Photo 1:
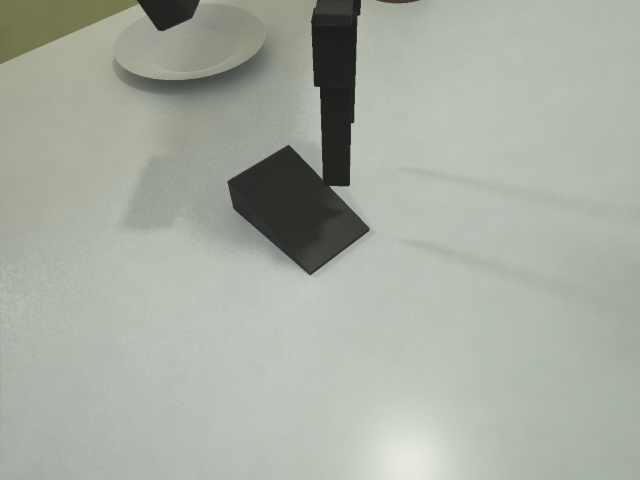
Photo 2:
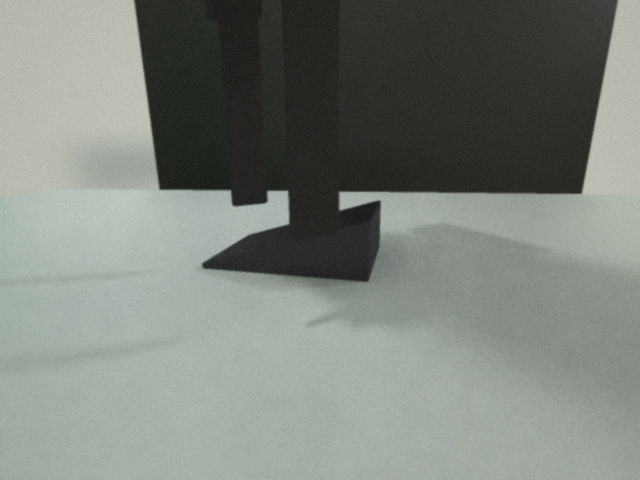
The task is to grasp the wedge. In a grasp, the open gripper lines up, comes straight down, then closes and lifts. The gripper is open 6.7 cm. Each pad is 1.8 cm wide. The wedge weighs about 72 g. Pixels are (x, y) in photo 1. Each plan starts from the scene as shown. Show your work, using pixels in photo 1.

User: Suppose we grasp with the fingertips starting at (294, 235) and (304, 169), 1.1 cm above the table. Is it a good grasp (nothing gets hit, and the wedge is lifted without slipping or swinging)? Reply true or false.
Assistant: Way in: a finger hits the wedge at (293, 152).
Answer: false

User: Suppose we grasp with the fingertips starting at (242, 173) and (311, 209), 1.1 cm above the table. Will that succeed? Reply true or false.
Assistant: Way in: a finger hits the wedge at (318, 200).
Answer: false
